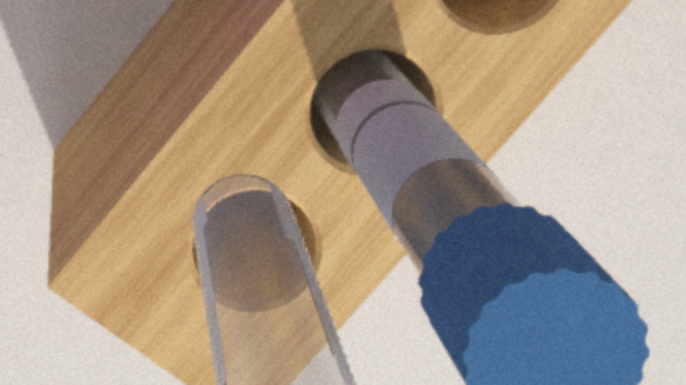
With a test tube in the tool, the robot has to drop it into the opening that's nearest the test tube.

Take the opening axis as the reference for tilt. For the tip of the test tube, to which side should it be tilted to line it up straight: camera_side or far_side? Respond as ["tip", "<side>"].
["tip", "camera_side"]
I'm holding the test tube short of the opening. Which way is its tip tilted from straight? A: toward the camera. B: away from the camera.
B
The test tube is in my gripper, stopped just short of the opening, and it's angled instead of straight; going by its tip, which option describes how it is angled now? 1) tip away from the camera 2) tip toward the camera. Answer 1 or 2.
1
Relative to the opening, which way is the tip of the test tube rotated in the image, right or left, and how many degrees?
Right, 1.6 degrees
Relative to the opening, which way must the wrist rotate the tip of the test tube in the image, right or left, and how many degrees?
Left, 1.6 degrees
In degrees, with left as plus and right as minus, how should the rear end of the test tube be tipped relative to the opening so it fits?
-1.6°
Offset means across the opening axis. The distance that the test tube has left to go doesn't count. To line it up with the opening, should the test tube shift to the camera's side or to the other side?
the other side
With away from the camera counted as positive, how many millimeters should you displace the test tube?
10.1 mm
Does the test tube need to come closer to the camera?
No.
